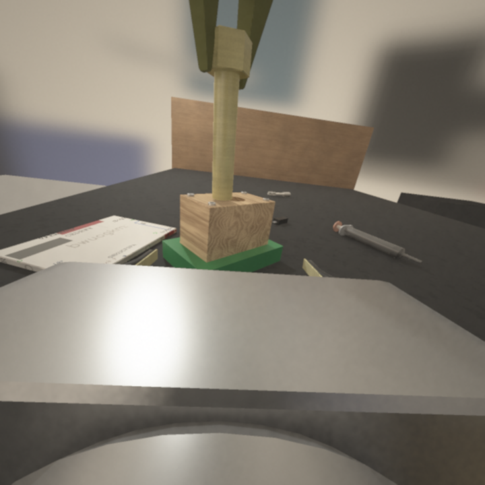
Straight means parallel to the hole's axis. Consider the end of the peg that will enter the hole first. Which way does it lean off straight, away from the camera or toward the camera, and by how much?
Away from the camera, 4°
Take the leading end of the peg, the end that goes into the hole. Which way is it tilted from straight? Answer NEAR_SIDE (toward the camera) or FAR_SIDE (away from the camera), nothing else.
FAR_SIDE
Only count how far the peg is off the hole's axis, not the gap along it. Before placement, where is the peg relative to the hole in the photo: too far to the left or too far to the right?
It's too far to the left.
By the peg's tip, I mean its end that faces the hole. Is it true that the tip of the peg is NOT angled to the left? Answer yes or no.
yes
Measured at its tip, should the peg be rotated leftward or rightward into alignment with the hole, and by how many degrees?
Leftward, 2°
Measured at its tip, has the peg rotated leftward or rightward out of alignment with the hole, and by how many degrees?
Rightward, 2°
